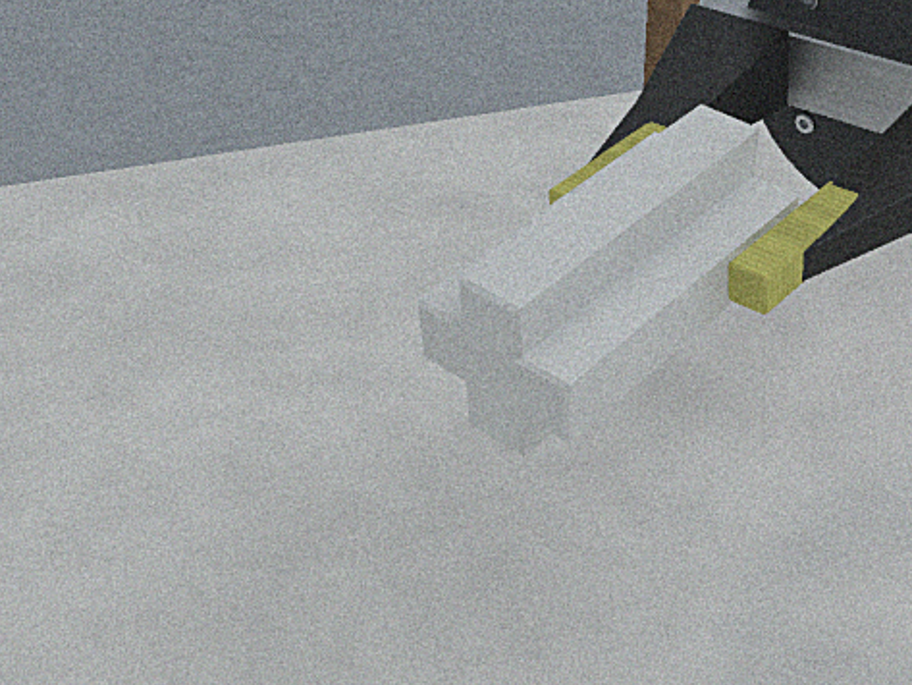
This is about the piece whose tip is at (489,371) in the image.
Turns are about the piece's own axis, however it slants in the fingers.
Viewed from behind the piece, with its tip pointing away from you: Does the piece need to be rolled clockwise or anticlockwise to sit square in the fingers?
clockwise
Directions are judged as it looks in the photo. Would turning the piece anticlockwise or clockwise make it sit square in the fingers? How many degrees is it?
anticlockwise, 6°
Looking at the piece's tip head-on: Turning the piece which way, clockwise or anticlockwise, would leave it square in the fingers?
anticlockwise
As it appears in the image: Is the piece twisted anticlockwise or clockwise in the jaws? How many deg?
clockwise, 6°
